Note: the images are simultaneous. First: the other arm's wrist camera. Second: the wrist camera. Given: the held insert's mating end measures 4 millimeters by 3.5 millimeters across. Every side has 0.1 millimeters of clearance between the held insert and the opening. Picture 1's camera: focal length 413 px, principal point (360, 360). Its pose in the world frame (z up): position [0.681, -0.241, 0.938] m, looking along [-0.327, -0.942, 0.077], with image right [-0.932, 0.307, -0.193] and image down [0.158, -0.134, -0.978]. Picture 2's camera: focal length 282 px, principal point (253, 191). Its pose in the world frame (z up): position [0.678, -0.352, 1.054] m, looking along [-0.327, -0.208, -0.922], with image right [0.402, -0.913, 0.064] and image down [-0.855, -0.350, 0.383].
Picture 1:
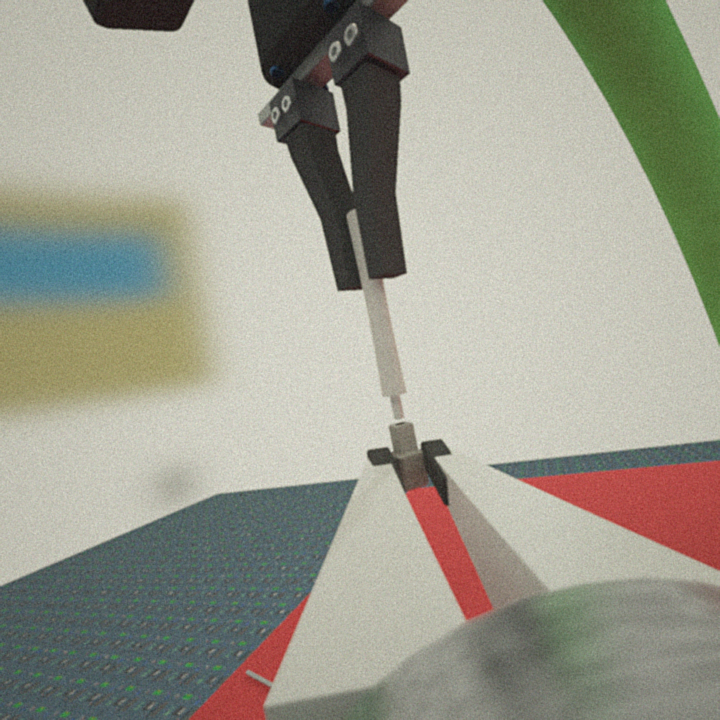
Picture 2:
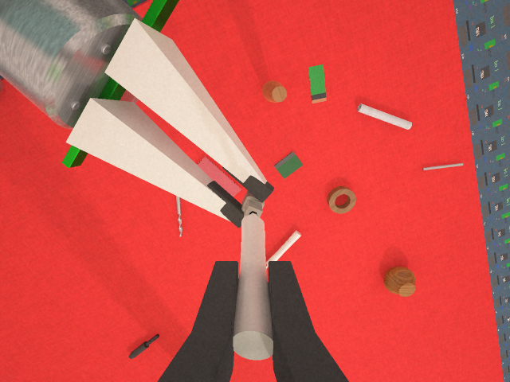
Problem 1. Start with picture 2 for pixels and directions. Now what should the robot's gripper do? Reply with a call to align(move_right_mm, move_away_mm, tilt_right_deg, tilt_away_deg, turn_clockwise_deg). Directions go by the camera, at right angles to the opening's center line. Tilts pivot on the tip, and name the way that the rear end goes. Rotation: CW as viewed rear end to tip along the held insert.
align(0.0, 0.1, 0, 0, 0)
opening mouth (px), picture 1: (400, 423)
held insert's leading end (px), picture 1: (399, 418)
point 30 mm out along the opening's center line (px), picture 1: (385, 345)
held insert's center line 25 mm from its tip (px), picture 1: (386, 353)
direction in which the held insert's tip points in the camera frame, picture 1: [0.19, 0.98, 0.01]
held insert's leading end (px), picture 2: (253, 216)
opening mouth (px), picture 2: (253, 214)
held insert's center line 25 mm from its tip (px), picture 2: (253, 240)
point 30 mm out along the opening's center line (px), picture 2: (253, 243)
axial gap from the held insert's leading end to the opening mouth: 1.9 mm
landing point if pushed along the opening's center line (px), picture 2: (253, 214)
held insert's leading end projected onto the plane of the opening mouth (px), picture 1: (400, 423)
